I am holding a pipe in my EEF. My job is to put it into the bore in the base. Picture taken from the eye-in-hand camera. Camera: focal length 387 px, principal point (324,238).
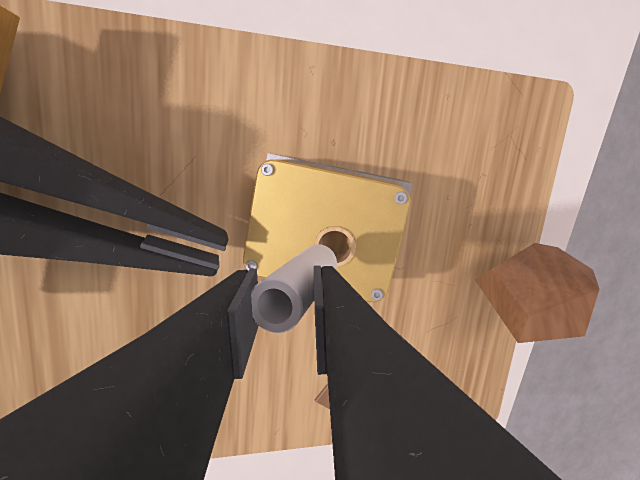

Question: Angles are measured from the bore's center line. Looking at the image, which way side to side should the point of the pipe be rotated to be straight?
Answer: Left

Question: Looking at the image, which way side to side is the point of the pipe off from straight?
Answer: Right

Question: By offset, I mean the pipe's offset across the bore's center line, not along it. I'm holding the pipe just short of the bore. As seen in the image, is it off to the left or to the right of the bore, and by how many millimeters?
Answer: To the left, 5 mm

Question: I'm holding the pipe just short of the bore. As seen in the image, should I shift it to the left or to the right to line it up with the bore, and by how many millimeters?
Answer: To the right, 5 mm

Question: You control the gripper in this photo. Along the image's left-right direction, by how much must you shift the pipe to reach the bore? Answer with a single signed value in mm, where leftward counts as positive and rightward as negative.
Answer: -5 mm

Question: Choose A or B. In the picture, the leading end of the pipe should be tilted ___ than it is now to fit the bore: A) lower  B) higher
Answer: B
